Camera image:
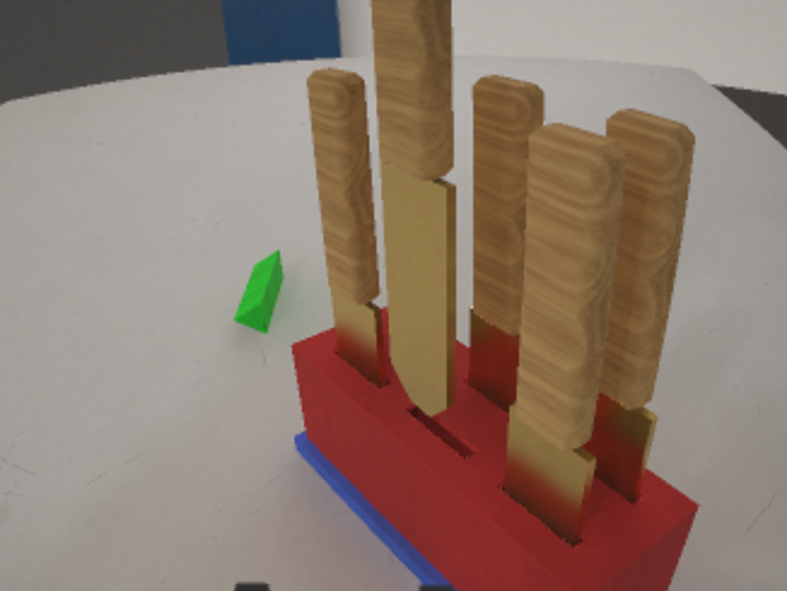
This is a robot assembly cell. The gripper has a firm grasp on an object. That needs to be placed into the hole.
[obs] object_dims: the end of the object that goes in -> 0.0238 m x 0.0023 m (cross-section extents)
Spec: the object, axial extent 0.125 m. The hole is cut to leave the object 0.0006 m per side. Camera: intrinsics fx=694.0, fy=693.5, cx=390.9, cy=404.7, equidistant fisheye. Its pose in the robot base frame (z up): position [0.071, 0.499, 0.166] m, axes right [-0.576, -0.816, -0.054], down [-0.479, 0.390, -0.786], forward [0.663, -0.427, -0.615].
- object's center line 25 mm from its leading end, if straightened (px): (418,322)
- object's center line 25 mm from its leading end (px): (420,322)
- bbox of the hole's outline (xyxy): [407, 404, 475, 456]
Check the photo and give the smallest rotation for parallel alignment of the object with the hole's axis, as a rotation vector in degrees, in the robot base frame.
[0, 1, 0]
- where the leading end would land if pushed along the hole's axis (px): (423,443)
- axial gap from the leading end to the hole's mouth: 12 mm
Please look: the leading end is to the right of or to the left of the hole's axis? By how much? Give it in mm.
5 mm left
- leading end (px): (421,407)
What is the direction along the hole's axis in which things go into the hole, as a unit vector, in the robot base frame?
[0.00, 0.00, -1.00]
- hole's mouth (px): (440,429)
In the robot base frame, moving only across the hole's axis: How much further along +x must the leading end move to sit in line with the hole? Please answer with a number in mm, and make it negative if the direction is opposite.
2
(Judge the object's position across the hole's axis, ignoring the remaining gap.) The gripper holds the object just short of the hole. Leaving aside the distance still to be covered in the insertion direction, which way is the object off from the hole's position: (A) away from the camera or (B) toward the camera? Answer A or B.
B
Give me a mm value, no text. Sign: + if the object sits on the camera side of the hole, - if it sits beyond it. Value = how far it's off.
5
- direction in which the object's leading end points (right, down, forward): [0.04, 0.78, 0.63]
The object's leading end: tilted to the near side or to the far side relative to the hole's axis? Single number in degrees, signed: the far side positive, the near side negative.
1
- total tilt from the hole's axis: 1°
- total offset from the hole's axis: 7 mm
